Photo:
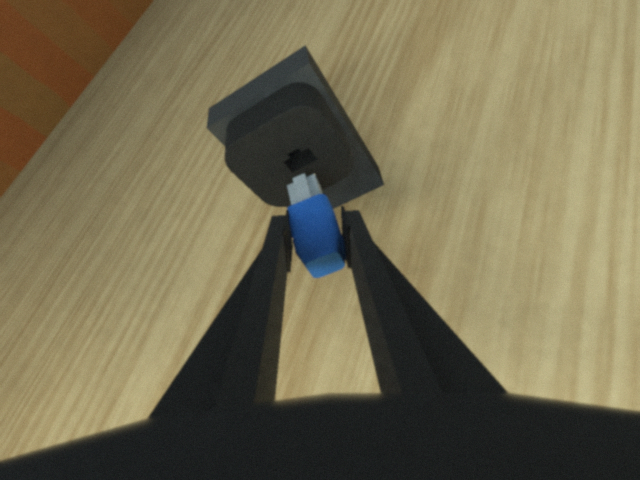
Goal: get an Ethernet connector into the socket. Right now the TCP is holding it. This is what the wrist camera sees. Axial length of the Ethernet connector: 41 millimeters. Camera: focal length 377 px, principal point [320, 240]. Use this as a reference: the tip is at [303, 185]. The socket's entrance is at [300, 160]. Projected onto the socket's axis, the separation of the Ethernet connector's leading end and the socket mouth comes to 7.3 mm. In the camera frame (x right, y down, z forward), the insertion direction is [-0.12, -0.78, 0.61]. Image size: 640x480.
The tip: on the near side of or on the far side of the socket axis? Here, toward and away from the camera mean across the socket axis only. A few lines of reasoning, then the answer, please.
Tip at [303, 185], socket at [300, 160]
Gap along the axis ≈ 7.3 mm
Pushed straight in, it lands at [301, 172]
Its miss has a component of 12.1 px to the far side
Scale that way ≈ 1.92 px/mm
Offset = 12.1 / 1.92 = 6.3 mm
Answer: Far side
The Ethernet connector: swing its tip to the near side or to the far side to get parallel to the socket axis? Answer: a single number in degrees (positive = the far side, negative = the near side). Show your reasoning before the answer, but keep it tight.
Tip at [303, 185]
30 mm back along its center line: [318, 241]
If it were straight, that would be at [311, 244]
The difference has a component of 2.3 px to the near side
At about 1.76 px/mm, that's 2.3 / 1.76 = 1.3 mm
Its back end leans asin(1.3 / 30) = 2° that way, so its tip points to the far side
Answer: -2
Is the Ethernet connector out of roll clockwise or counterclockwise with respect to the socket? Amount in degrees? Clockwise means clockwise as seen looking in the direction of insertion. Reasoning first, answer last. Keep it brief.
Across its tip, its midline runs from [290, 190] to [317, 179]
Matched to the socket, that would run from [291, 192] to [316, 177]
So it's rolled about 10° clockwise
Answer: Clockwise, 10°
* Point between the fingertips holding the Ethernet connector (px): [316, 226]
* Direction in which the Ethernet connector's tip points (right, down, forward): [-0.20, -0.74, 0.64]
